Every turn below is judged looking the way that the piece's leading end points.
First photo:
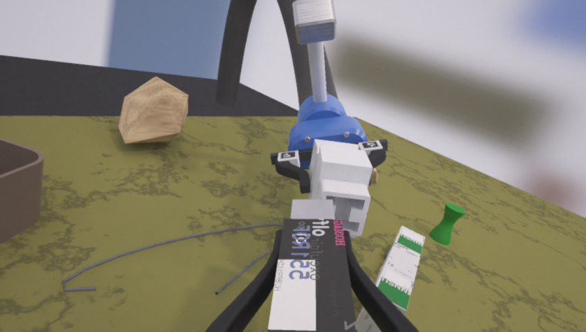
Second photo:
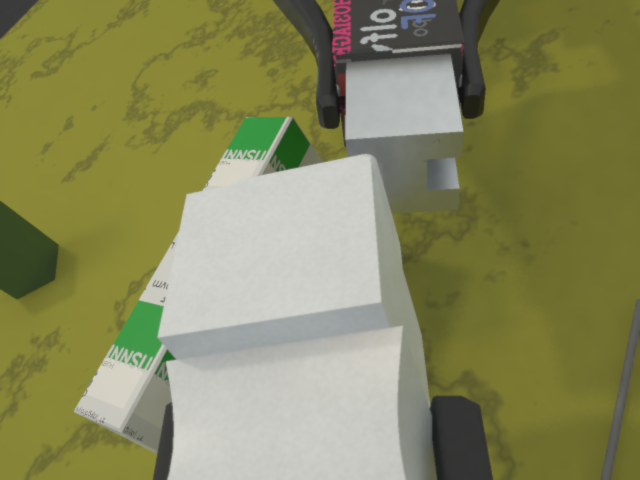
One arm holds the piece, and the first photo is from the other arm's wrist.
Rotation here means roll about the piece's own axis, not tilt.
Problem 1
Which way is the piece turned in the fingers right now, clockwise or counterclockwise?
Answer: Counterclockwise

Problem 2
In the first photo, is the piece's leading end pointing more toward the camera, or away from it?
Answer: Toward
